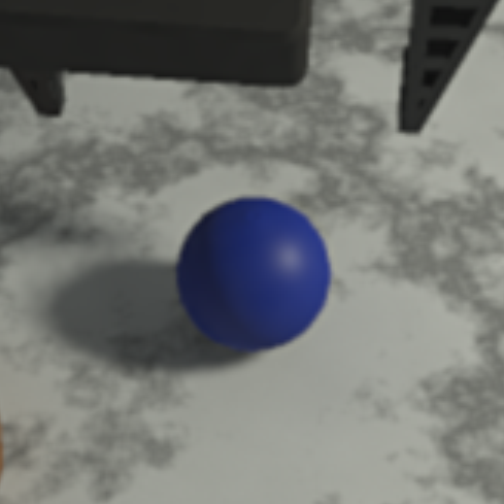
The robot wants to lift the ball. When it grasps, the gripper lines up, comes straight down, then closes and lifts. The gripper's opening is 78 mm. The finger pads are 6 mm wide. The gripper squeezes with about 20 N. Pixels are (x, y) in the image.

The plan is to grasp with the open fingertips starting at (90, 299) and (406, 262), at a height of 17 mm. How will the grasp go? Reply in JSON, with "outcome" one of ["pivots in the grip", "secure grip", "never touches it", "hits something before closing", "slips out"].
{"outcome": "secure grip"}
